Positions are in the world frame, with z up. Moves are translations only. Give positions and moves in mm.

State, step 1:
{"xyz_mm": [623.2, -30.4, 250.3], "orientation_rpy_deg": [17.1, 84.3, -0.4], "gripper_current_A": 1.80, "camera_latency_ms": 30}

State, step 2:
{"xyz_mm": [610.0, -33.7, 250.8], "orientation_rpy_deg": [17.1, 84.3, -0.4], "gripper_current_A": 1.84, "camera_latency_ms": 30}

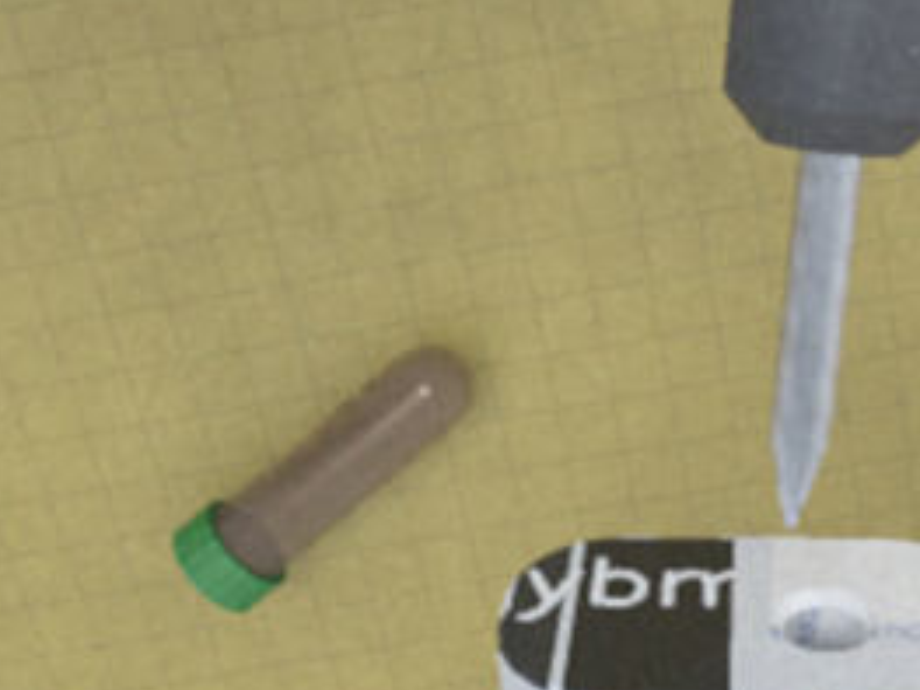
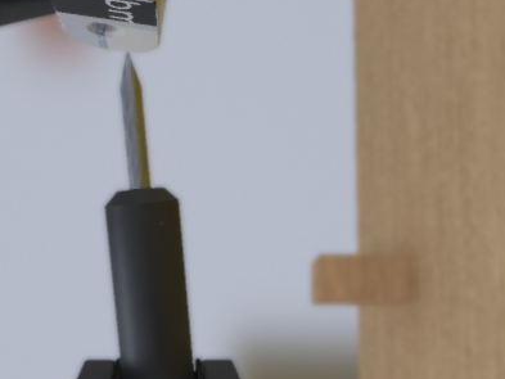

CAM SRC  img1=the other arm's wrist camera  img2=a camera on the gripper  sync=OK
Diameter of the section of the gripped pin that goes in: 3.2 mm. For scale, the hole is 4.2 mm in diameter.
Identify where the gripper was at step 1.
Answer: [623.2, -30.4, 250.3]
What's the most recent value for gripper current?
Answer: 1.84 A
